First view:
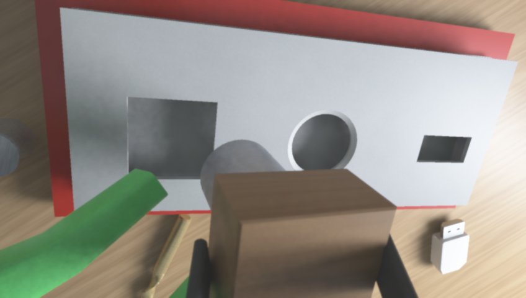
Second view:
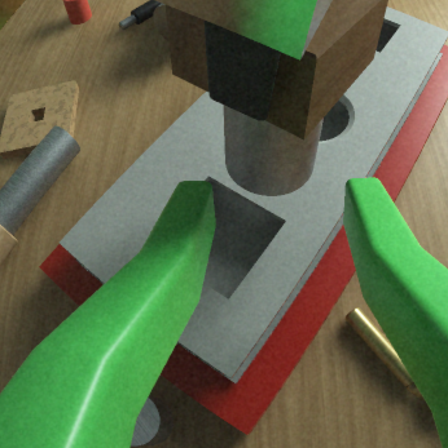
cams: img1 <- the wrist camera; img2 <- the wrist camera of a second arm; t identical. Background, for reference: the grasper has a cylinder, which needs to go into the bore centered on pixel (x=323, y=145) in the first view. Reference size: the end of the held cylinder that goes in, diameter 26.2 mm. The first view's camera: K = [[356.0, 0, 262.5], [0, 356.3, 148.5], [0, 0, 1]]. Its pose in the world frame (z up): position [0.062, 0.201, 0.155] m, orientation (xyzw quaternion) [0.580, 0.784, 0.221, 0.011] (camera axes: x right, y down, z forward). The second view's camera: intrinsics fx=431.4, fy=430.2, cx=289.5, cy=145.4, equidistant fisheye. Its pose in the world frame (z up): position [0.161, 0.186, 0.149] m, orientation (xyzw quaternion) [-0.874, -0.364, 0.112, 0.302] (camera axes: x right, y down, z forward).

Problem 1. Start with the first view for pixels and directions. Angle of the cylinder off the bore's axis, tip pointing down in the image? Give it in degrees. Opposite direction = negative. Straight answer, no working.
-1
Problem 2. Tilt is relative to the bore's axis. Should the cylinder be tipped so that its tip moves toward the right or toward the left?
Its tip should move toward the right.
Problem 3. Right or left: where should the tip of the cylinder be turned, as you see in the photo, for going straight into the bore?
right
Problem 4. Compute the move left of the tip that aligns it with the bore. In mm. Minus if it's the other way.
-38.8
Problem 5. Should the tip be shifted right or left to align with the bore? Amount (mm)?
38.8 mm right
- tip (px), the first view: (238, 175)
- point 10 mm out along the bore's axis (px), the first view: (333, 154)
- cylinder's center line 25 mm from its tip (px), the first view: (262, 212)
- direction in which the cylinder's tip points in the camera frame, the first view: [-0.34, -0.37, 0.87]
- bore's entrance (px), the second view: (315, 111)
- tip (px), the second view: (269, 160)
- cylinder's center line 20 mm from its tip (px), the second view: (273, 110)
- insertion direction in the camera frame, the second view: [-0.02, 0.61, 0.79]
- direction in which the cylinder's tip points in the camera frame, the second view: [-0.09, 0.68, 0.73]
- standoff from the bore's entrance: 17.7 mm
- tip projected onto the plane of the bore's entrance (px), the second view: (270, 191)
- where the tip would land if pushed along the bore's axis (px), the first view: (230, 155)
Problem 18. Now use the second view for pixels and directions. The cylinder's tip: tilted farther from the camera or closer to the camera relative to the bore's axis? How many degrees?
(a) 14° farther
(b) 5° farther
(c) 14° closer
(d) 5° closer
d
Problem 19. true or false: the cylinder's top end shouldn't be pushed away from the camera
true
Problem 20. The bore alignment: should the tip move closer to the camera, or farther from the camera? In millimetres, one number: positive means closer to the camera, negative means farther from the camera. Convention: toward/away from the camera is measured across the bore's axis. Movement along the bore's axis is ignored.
-36.2
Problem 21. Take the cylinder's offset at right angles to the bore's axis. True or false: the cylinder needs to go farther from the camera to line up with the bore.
True
